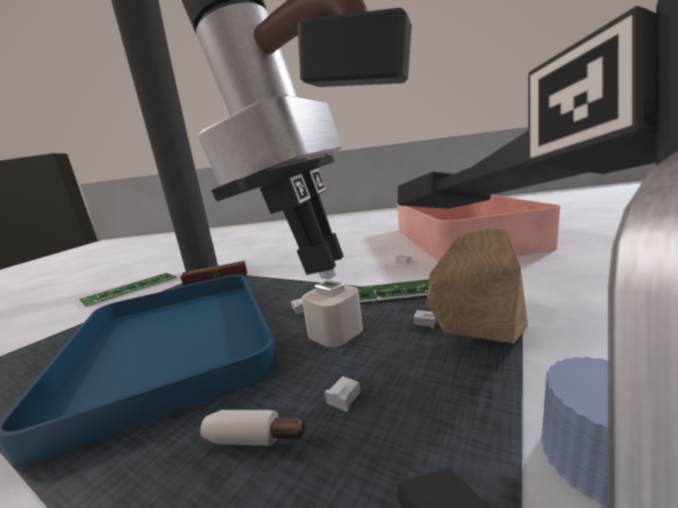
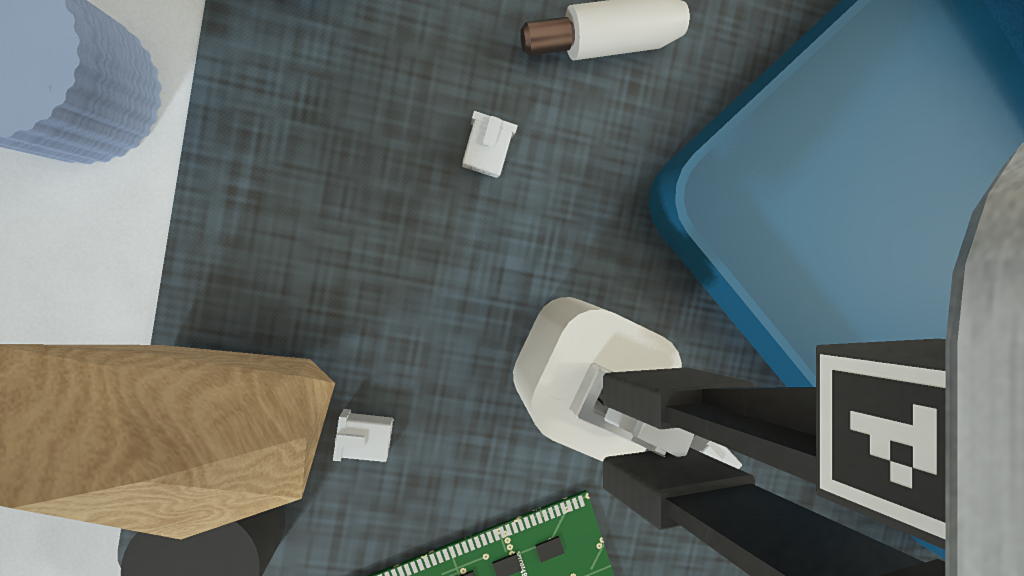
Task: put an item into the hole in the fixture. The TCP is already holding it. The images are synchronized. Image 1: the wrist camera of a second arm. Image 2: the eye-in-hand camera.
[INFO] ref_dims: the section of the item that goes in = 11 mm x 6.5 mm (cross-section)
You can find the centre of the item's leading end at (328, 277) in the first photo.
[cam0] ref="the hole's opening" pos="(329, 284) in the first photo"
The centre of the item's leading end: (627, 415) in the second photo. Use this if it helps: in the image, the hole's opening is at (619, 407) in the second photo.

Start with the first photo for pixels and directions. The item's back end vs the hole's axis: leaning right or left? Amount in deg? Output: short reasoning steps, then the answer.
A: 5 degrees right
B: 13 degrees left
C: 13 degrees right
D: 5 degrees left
Leading end at (328, 277)
10 mm back along its center line: (323, 264)
If it were straight, that would be at (326, 263)
The difference has a component of 3.1 px left
At about 1.43 px/mm, that's 3.1 / 1.43 = 2.2 mm
Its back end leans asin(2.2 / 10) = 13° that way, so its leading end points right
So: B

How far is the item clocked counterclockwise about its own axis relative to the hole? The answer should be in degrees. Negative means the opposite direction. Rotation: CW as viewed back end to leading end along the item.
-3

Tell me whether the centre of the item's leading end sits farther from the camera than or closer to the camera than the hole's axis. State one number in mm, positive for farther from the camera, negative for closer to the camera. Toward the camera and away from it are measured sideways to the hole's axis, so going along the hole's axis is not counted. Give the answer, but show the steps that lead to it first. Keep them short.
The first photo: leading end at (328, 277), hole at (329, 284)
The second photo: leading end at (627, 415), hole at (619, 407)
Let g be the gap along the axis, d the offset away from the first photo's camera, and s the offset to the right in the first photo
s ≈ 0.1 mm
In the first photo it looks 5.0 mm out along the axis: 0.93 g + 0.36 d = 5.0
In the second photo it looks 2.5 mm out along the axis: 0.45 g + 0.81 d - 0.37 s = 2.5
Solving: g = 5.3 mm, d = 0.2 mm
So: 0.2

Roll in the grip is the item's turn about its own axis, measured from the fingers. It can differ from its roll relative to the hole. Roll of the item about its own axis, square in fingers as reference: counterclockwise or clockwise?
Clockwise

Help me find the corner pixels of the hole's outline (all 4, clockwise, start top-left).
(320, 284), (327, 281), (338, 284), (331, 287)

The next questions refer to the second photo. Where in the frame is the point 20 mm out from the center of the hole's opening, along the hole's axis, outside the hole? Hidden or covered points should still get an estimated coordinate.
(655, 439)

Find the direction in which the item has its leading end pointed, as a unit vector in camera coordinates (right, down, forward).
[-0.34, 0.00, 0.94]

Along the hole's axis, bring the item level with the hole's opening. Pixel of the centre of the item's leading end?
(619, 407)

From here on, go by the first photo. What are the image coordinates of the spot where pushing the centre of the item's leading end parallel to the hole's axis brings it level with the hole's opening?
(329, 284)

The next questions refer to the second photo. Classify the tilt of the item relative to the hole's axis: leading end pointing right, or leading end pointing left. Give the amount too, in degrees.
Left, 12 degrees
